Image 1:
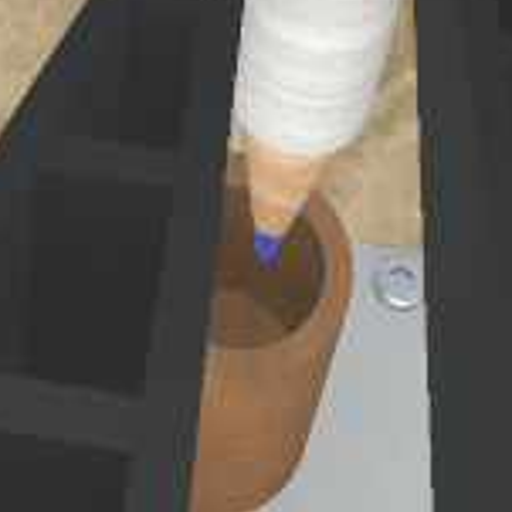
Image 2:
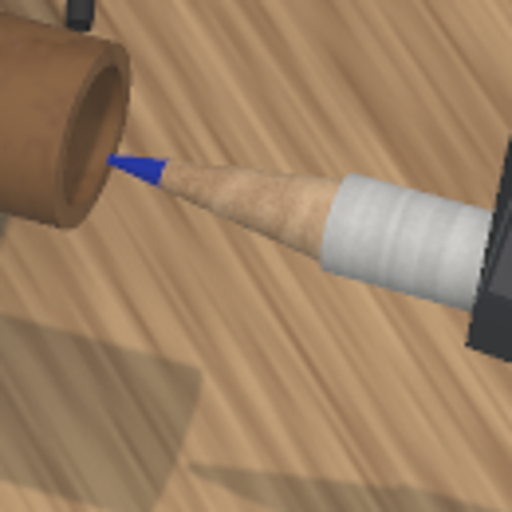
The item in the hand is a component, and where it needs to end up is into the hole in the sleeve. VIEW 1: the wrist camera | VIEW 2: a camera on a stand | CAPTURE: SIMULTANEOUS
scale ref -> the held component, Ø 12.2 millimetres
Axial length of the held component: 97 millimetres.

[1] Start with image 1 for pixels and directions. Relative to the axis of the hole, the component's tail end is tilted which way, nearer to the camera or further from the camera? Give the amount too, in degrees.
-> 0.0°
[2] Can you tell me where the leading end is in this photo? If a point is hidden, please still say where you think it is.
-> (264, 254)
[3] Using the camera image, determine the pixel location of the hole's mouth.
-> (236, 258)
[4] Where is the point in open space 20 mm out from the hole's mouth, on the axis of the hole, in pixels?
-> (254, 153)
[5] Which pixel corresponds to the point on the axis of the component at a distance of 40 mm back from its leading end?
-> (315, 12)
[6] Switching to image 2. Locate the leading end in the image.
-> (108, 158)
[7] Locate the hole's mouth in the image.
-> (93, 136)
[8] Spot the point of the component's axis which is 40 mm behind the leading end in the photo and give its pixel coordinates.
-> (424, 245)
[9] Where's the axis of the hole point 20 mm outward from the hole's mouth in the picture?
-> (249, 178)
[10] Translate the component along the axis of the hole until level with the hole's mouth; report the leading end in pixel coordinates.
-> (84, 152)
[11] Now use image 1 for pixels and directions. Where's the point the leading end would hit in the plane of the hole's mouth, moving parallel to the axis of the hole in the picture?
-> (261, 269)
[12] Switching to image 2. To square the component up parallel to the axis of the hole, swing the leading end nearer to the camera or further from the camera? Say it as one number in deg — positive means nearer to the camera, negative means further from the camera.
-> +0.1
